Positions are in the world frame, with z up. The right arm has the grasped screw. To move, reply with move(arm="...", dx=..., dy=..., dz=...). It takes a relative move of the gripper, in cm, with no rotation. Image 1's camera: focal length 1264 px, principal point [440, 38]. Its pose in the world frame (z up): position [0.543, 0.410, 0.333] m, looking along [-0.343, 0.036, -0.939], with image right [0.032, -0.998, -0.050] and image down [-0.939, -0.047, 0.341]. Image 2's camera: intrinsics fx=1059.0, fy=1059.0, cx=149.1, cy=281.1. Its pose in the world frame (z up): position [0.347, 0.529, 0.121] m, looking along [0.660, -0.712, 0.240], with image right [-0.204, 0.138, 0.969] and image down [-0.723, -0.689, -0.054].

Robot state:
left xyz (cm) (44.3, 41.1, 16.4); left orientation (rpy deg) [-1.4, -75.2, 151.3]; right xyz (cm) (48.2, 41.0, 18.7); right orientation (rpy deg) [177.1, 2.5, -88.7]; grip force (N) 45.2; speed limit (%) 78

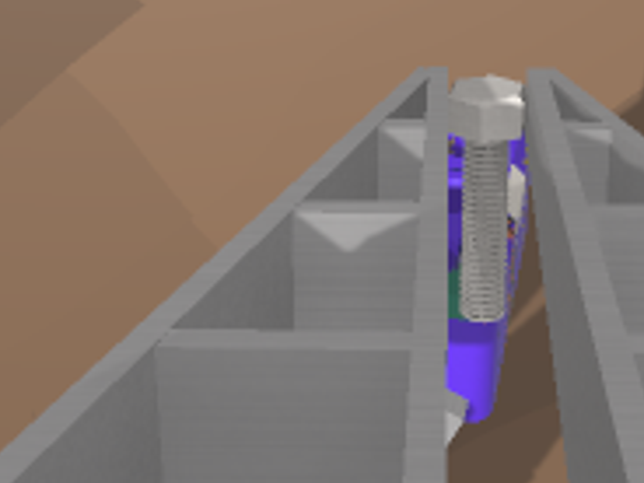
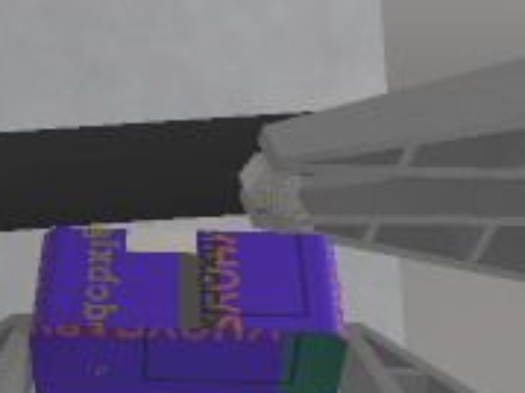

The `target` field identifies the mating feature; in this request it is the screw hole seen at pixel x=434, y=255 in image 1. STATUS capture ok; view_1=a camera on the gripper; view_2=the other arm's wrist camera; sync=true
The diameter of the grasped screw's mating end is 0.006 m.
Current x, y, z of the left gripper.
(44.3, 41.1, 16.4)

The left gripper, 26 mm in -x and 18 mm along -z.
move(arm="left", dx=-2.6, dy=0.0, dz=-1.8)

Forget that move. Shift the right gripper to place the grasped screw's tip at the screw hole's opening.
move(arm="right", dx=0.2, dy=0.7, dz=-1.1)
